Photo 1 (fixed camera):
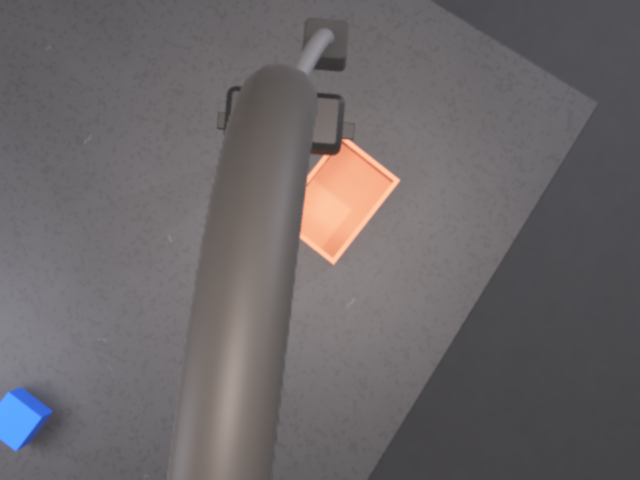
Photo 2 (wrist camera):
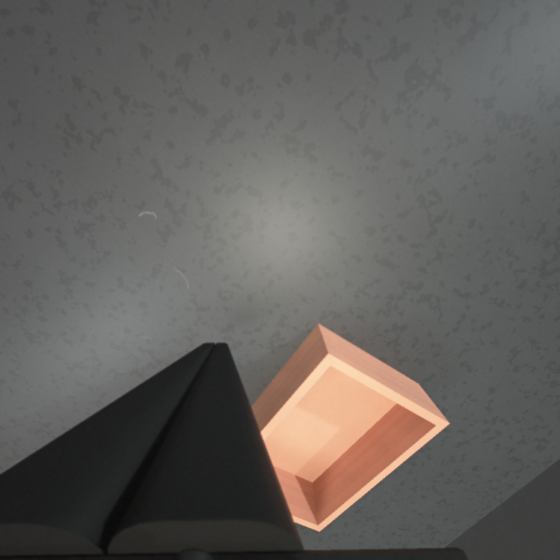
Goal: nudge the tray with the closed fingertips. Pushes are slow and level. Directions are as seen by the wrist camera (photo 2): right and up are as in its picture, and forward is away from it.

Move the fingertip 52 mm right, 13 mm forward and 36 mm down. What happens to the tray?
It slides, and turns clockwise by about 25° (seen from above).

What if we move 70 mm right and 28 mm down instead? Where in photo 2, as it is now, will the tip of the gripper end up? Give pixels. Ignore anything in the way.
[374, 408]

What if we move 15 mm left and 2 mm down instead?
[182, 351]
